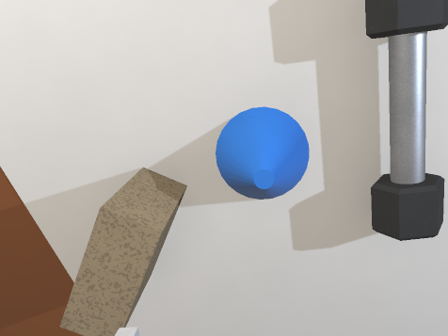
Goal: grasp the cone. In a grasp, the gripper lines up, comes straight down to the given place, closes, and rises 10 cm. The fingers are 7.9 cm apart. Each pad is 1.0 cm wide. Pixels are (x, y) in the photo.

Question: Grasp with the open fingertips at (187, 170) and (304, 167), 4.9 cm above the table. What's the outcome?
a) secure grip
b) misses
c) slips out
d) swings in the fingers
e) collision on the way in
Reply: a
